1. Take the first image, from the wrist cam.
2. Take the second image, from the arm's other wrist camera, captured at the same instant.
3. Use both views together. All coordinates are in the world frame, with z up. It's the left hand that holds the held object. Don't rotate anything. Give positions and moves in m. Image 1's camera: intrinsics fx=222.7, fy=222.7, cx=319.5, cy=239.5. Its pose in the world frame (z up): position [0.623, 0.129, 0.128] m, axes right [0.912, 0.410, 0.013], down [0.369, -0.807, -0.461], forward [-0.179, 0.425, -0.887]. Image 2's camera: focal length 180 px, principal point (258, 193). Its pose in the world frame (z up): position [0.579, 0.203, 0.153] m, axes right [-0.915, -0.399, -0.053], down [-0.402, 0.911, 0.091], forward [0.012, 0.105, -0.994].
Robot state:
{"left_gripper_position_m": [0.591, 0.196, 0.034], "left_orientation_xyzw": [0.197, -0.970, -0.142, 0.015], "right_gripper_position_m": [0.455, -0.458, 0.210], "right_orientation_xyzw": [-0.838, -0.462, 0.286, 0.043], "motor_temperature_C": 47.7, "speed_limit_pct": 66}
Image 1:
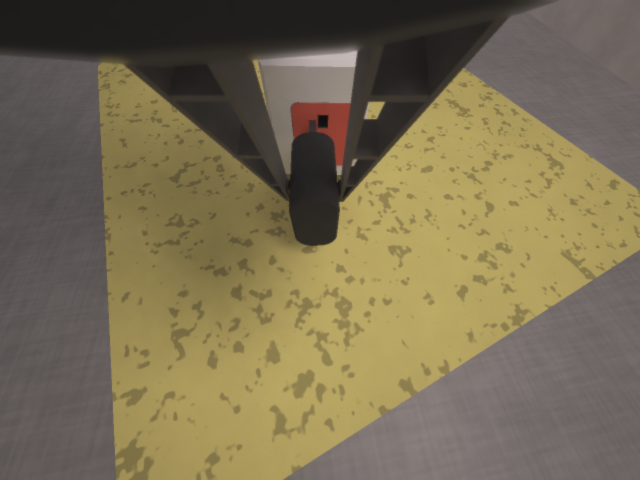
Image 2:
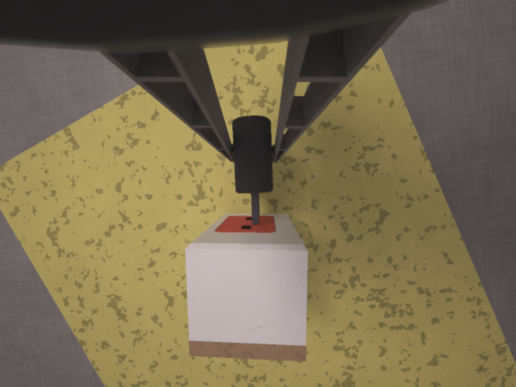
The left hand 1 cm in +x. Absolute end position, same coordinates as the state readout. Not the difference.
[0.601, 0.196, 0.034]
